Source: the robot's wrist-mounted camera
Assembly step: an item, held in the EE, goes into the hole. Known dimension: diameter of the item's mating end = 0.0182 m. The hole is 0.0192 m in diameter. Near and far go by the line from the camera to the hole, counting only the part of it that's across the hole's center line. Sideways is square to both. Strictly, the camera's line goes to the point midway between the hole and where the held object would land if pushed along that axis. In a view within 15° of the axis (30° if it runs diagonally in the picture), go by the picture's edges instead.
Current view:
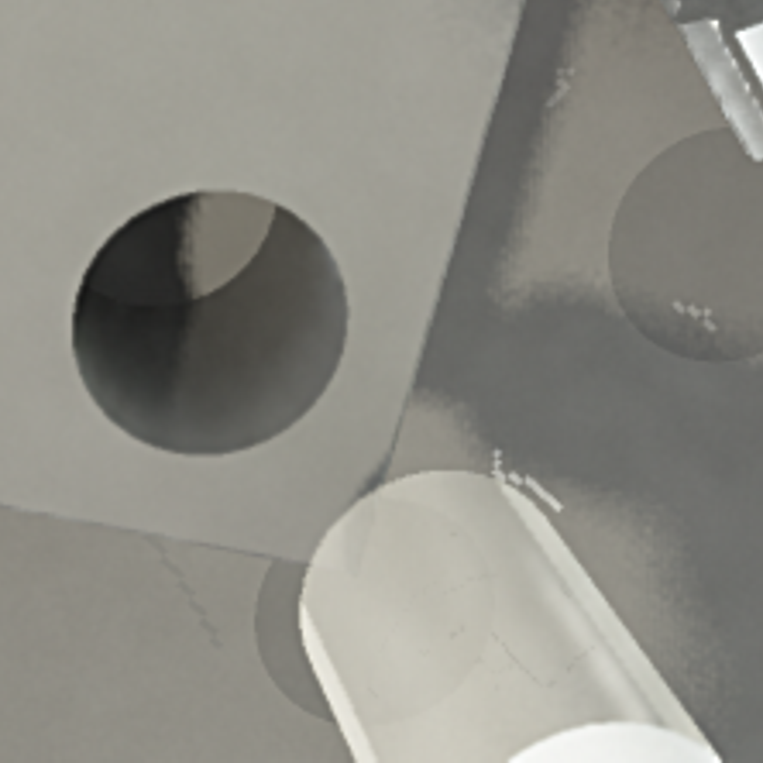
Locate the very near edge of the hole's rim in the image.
(156,203)

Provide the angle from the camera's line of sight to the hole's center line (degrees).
21 deg

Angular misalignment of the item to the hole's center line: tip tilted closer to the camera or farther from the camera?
closer

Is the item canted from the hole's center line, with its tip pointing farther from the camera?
no

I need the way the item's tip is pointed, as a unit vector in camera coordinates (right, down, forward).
[-0.22, -0.20, 0.95]

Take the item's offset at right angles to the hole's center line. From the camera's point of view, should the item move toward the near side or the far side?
Toward the near side.

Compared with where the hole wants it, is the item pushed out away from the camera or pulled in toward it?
Pushed out

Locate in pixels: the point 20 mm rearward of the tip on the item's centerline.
(516,739)

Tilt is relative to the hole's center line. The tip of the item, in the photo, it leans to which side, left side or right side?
left

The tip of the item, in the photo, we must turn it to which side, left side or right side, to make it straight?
right

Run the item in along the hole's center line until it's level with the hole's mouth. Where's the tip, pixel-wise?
(395,519)

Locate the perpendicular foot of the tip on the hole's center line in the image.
(235,386)

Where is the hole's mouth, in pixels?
(211,324)

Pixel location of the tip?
(430,593)
